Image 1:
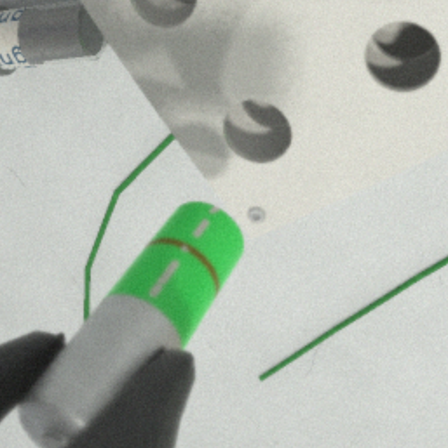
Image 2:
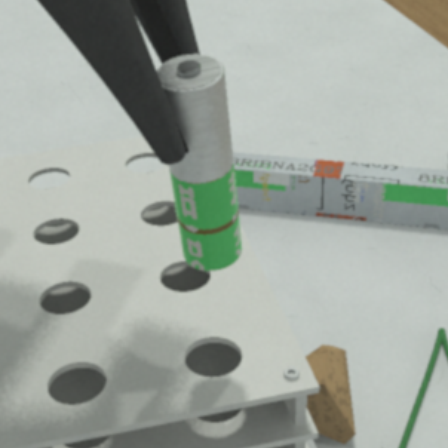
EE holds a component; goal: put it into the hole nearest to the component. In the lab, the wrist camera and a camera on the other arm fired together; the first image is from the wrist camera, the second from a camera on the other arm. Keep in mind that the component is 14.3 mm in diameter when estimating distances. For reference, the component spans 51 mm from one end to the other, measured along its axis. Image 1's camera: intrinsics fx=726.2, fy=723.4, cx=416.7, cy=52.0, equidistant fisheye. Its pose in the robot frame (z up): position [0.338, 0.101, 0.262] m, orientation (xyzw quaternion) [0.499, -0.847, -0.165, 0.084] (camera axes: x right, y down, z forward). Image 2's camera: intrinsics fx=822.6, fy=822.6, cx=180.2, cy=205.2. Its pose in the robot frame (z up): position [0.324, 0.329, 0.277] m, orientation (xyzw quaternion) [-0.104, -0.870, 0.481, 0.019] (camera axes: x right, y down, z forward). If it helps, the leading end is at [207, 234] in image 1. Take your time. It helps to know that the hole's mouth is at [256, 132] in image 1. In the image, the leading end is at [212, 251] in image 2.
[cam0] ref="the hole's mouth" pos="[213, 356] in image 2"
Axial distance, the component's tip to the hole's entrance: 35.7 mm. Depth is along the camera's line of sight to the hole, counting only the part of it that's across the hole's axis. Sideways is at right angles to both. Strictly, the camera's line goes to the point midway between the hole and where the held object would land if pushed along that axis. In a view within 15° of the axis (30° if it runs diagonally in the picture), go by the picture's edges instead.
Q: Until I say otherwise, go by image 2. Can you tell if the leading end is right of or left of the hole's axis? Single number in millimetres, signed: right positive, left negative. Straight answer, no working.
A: 1.5
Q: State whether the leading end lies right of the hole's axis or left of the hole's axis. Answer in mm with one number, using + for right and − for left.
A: 1.5
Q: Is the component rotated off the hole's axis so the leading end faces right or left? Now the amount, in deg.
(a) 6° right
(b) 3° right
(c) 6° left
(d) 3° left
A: b
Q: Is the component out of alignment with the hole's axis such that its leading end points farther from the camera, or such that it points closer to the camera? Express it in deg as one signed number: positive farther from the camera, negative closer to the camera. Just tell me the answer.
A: 8
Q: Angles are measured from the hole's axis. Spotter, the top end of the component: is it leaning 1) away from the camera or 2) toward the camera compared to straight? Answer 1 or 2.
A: 2
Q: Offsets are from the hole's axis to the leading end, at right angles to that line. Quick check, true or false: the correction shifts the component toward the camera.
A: False
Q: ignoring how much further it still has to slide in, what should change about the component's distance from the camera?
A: make it farther
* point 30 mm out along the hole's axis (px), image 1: [221, 207]
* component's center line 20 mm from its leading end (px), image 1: [158, 303]
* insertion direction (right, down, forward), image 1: [0.02, -0.36, 0.93]
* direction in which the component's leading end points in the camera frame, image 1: [0.16, -0.35, 0.92]
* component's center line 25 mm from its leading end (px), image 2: [201, 169]
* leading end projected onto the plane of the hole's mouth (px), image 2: [219, 361]
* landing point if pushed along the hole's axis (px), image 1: [251, 140]
